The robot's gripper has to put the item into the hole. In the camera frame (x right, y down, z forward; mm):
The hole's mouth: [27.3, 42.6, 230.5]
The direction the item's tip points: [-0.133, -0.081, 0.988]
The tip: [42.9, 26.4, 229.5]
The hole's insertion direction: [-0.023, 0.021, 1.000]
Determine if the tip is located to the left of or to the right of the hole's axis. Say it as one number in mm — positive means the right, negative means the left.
16
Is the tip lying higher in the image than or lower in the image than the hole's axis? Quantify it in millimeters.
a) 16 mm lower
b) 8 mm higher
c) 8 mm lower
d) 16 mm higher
d
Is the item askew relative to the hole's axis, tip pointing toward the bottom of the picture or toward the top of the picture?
up
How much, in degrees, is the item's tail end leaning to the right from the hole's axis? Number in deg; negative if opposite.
6
